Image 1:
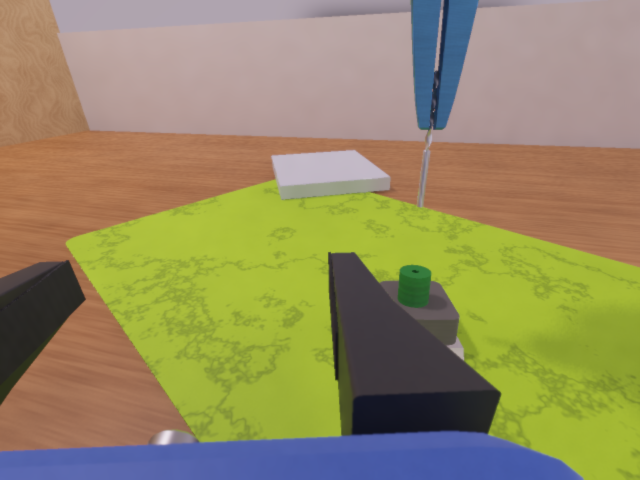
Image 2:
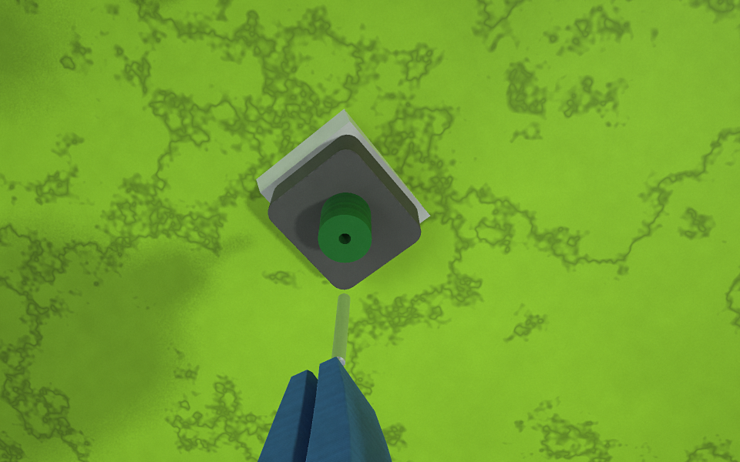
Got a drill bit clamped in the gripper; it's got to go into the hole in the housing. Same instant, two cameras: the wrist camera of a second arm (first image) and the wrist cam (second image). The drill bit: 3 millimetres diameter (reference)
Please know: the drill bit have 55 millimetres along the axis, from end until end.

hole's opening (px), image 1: [415, 271]
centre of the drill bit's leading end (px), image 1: [419, 207]
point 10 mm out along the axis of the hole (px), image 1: [417, 252]
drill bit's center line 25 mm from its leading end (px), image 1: [427, 150]
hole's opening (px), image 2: [344, 239]
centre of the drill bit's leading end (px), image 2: [344, 298]
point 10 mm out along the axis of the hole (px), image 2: [344, 255]
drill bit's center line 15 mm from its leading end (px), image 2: [340, 335]
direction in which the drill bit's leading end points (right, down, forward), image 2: [0.02, -0.46, 0.89]
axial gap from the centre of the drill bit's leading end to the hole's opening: 32.2 mm
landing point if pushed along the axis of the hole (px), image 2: [346, 238]
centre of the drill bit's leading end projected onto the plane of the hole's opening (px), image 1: [414, 271]

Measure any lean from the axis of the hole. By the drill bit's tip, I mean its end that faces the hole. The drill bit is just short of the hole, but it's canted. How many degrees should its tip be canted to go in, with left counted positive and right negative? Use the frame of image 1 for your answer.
-2°
